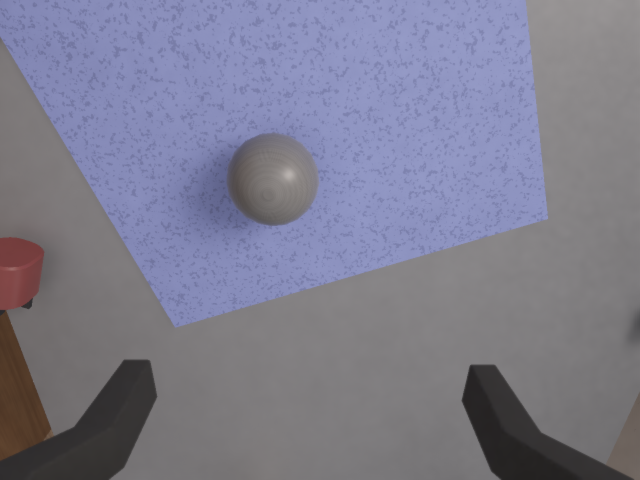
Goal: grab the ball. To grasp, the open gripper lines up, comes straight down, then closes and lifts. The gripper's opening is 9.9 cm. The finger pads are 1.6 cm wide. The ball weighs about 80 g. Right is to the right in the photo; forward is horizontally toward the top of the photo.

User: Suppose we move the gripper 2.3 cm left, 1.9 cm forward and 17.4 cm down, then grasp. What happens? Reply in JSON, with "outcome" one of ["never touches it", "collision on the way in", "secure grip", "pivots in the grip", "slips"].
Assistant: {"outcome": "secure grip"}

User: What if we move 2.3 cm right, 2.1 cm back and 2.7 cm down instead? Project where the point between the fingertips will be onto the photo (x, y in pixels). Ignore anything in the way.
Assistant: (369, 369)

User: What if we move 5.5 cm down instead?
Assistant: (312, 288)

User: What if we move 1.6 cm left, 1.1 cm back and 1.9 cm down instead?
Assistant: (268, 365)

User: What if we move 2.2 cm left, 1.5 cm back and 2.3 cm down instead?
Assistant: (255, 366)
